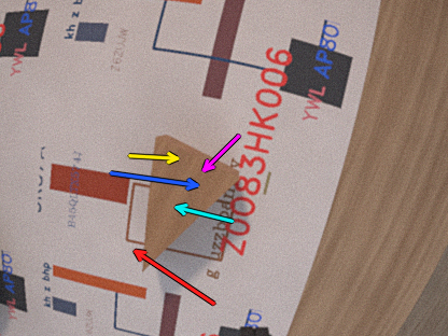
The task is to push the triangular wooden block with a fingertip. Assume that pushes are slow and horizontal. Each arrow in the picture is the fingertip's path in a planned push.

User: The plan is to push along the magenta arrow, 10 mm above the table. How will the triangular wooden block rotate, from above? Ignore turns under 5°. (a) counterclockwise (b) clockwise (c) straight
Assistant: c
